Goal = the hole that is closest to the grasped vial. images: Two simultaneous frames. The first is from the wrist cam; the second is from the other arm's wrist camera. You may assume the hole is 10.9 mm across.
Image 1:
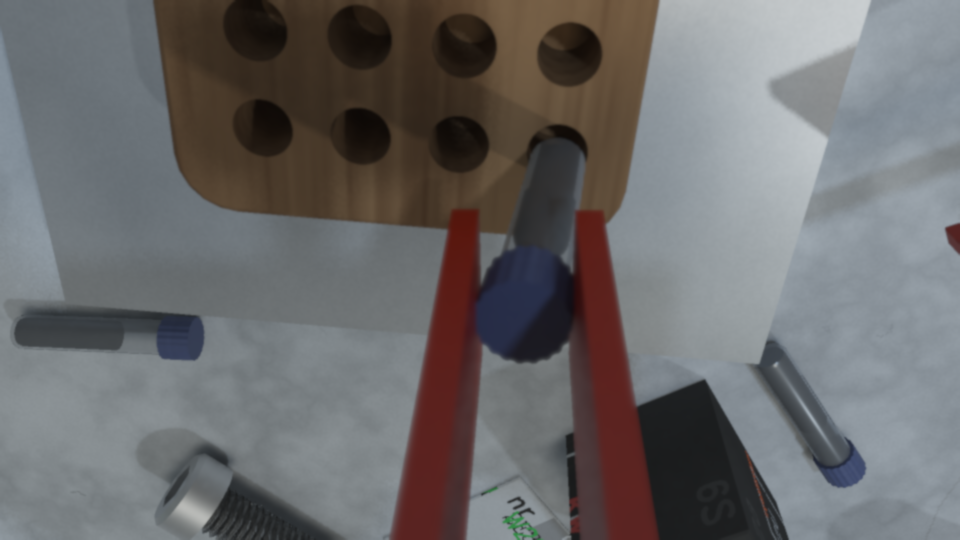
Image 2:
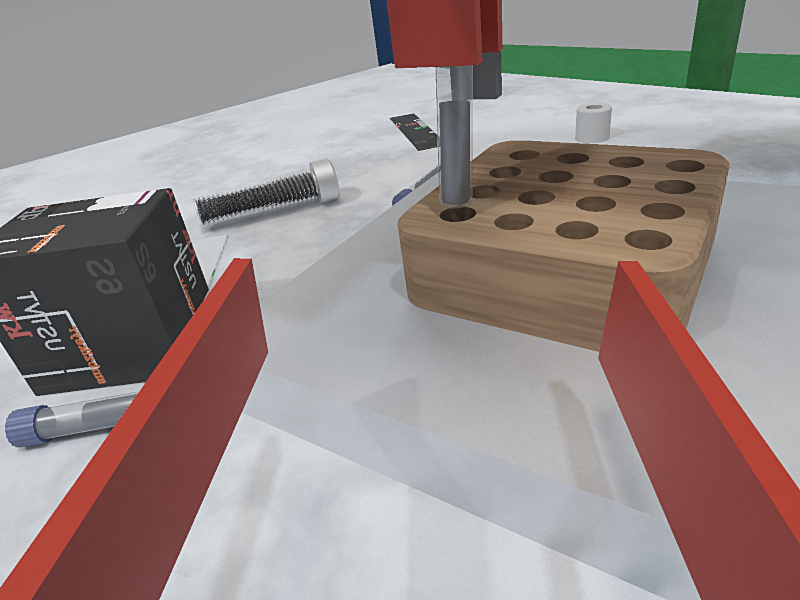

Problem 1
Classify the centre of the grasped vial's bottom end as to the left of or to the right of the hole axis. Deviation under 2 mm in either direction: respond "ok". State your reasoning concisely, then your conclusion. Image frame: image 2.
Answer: Tip at (455, 203), hole at (457, 214)
Gap along the axis ≈ 3.3 mm
Pushed straight in, it lands at (456, 214)
Its miss has a component of 1.2 px to the left
Scale that way ≈ 3.38 px/mm
Offset = 1.2 / 3.38 = 0.4 mm
=> ok

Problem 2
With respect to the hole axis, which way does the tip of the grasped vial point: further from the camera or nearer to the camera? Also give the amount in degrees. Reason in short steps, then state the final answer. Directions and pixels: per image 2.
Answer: If it were straight, the grasped vial would be seen about 67° from end-on
It's seen about 73° from end-on
Its tail end leans 73 - 67 = 6° further from the camera, so its tip points nearer to the camera
=> Nearer, 6°

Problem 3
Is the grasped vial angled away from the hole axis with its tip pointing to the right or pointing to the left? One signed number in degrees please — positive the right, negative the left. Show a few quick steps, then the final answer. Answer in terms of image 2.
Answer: Tip at (455, 203)
30 mm back along its center line: (454, 95)
If it were straight, that would be at (448, 98)
The difference has a component of 6.6 px to the right
At about 3.77 px/mm, that's 6.6 / 3.77 = 1.8 mm
Its tail end leans asin(1.8 / 30) = 3° that way, so its tip points to the left
=> -3

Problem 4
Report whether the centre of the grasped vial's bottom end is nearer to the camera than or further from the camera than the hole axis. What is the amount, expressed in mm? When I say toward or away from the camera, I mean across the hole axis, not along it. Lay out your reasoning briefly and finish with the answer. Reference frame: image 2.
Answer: Image 2: tip at (455, 203), hole at (457, 214)
Image 1: tip at (557, 162), hole at (557, 153)
Let g be the gap along the axis, d the offset away from image 2's camera, and s the offset to the right in image 2
s ≈ -0.3 mm
In image 2 it looks 3.0 mm out along the axis: 0.91 g + 0.41 d = 3.0
In image 1 it looks 0.0 mm across the axis (right is positive): -0.95 d - 0.32 s = 0.0
Solving: g = 3.3 mm, d = 0.1 mm
=> Further, 0.1 mm
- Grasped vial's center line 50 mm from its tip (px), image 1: (522, 318)
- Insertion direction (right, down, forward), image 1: [0.05, -0.51, 0.86]
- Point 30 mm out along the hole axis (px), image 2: (450, 111)
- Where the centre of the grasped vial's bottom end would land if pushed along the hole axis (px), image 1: (557, 155)
